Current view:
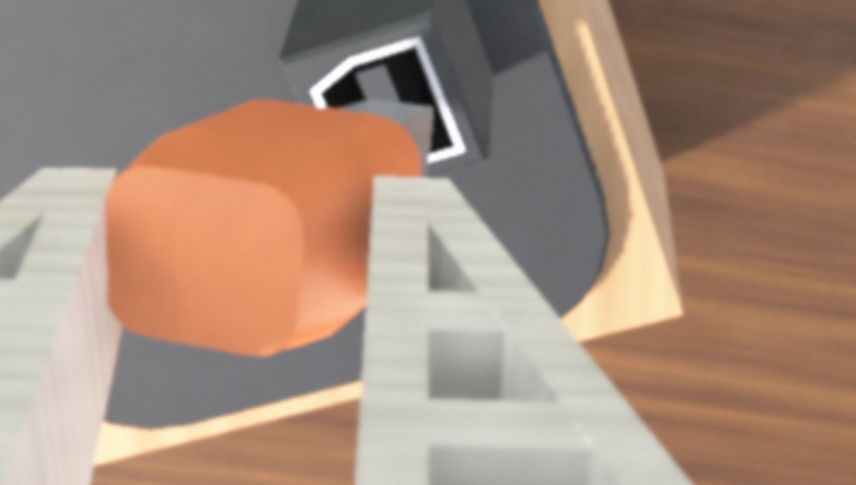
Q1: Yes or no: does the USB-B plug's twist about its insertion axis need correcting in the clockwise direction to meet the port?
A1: No
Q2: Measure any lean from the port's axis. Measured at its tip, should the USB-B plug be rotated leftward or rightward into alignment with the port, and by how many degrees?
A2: Leftward, 16°
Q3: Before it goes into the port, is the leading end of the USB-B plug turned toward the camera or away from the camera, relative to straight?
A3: away
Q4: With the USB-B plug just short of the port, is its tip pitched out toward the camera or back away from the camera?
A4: Back away from the camera
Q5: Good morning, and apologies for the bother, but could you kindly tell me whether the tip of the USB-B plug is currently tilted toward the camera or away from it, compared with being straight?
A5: Away
